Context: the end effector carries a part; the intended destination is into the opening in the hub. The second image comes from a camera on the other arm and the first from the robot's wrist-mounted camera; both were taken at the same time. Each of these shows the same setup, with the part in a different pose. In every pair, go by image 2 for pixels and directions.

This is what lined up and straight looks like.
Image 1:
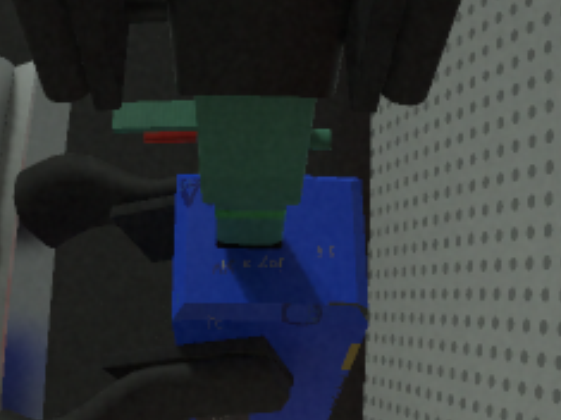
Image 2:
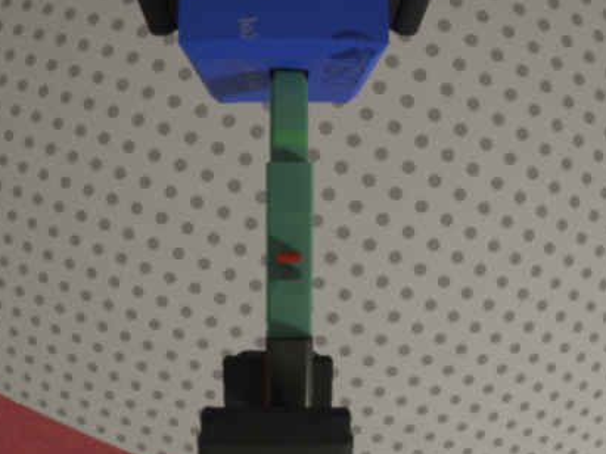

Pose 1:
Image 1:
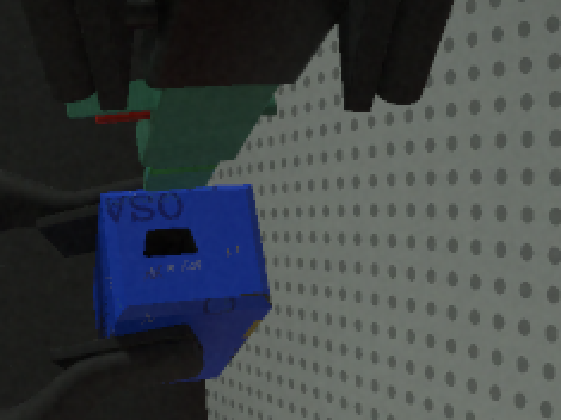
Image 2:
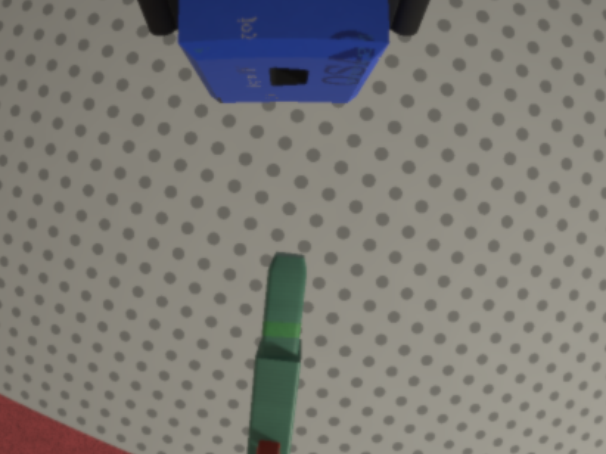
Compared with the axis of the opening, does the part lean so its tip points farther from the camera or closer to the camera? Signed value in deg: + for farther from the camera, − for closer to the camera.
0

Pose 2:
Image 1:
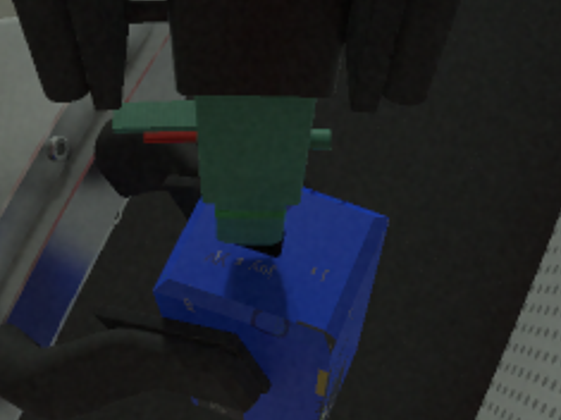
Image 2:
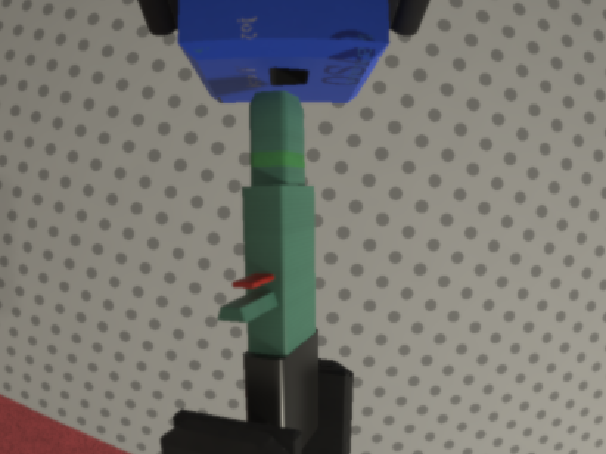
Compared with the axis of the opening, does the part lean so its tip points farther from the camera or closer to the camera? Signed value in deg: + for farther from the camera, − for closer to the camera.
-3

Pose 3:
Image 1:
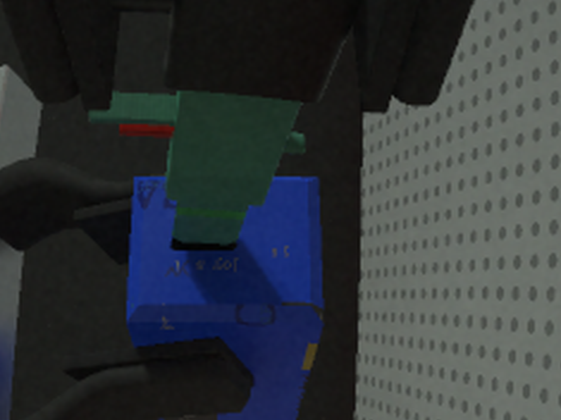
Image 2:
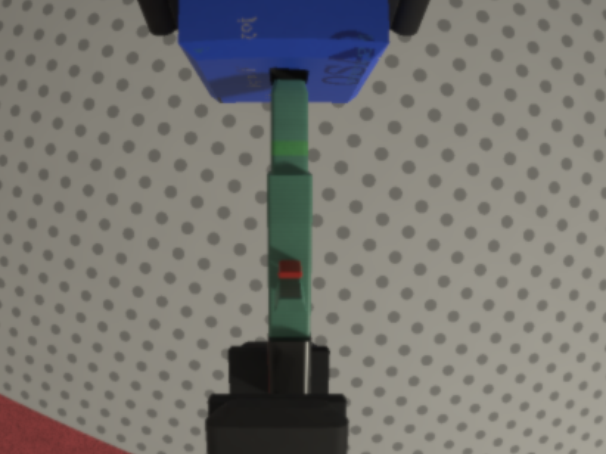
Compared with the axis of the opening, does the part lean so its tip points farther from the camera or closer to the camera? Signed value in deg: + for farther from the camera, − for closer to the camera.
-8

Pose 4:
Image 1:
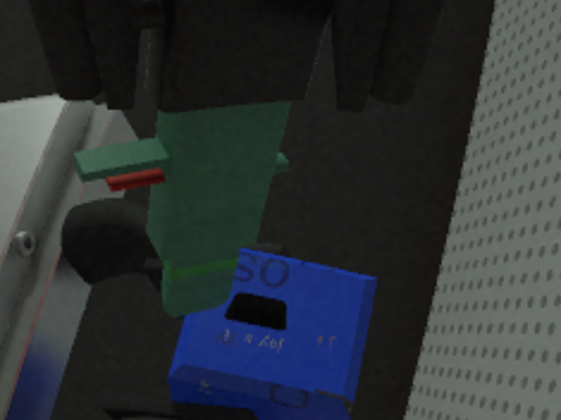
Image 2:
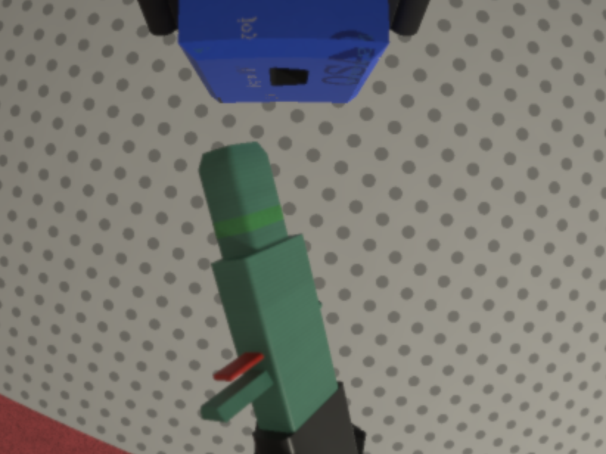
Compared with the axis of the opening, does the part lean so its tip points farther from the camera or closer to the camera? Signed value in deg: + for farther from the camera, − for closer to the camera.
-4
